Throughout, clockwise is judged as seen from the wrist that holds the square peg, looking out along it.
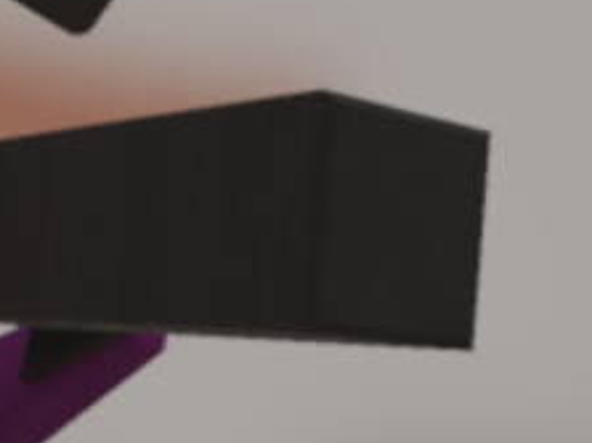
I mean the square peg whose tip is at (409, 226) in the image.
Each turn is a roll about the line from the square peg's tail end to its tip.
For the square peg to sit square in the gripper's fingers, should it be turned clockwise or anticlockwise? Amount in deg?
22° anticlockwise

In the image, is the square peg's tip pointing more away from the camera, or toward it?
toward
